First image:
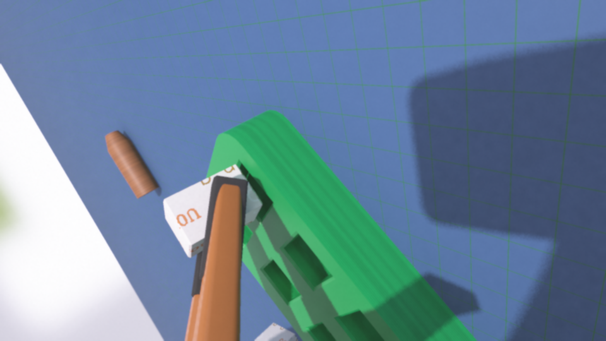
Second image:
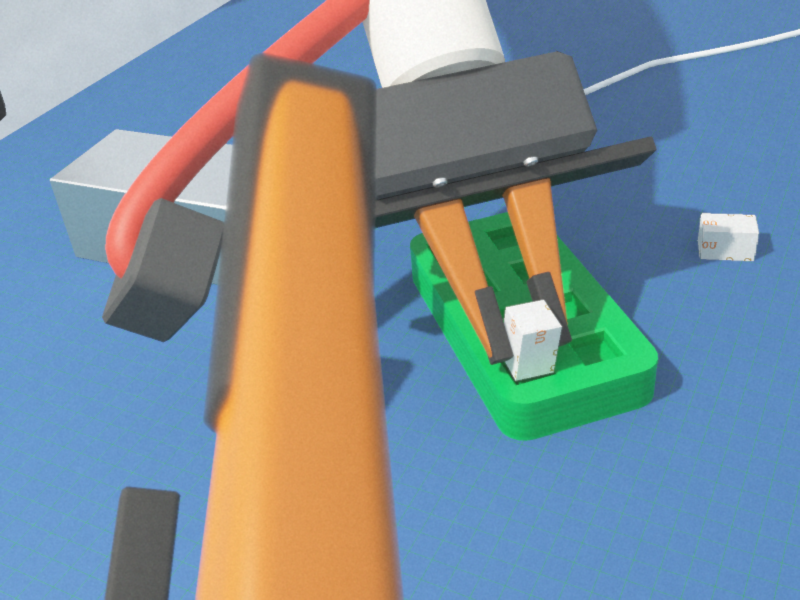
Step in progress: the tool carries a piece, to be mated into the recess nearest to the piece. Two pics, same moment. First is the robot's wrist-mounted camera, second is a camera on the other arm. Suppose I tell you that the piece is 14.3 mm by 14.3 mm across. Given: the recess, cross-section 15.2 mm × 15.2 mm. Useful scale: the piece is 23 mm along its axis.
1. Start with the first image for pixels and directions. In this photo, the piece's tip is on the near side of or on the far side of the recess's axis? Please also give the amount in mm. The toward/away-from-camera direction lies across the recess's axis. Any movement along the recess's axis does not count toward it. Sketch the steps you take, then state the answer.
The first image: tip at (246, 193), recess at (250, 193)
The second image: tip at (526, 363), recess at (527, 364)
Let g be the gap along the axis, d the offset away from the first image's camera, and s the offset downward in the first image
s ≈ -0.7 mm
In the first image it looks 0.9 mm out along the axis: 0.91 g + 0.41 d = 0.9
In the second image it looks -0.5 mm across the axis (right is positive): 0.98 d - 0.18 s = -0.5
Solving: g = 1.3 mm, d = -0.6 mm
Answer: Near side, 0.6 mm
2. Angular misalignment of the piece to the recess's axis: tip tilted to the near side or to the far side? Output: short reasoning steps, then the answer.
If it were straight, the piece would be seen about 66° from end-on
It's seen about 72° from end-on
Its tail end leans 72 - 66 = 6° to the far side, so its tip points to the near side
Answer: Near side
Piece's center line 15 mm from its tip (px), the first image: (201, 217)
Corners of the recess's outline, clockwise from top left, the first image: (239, 162), (272, 202), (259, 221), (230, 185)
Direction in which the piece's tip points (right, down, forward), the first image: [0.78, -0.43, 0.46]
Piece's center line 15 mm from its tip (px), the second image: (531, 332)
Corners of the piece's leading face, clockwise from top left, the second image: (501, 354), (535, 347), (551, 372), (516, 380)
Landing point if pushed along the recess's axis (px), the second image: (526, 366)
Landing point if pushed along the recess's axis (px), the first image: (249, 190)
